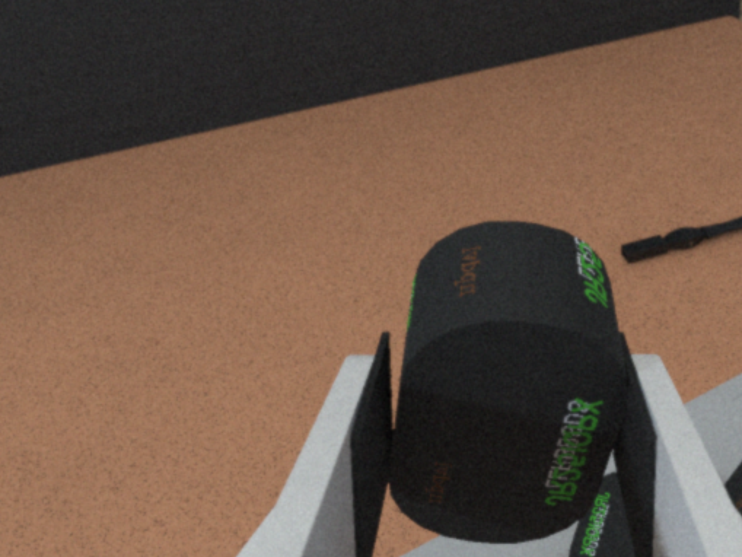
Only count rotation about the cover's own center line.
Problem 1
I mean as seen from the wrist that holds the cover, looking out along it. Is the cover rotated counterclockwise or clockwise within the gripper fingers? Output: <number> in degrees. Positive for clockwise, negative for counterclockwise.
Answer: 9
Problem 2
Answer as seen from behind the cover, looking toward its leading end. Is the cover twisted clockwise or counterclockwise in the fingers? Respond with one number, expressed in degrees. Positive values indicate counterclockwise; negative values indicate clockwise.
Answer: -9
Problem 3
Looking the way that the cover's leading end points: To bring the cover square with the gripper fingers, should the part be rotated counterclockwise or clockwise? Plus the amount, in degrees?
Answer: Counterclockwise, 9 degrees
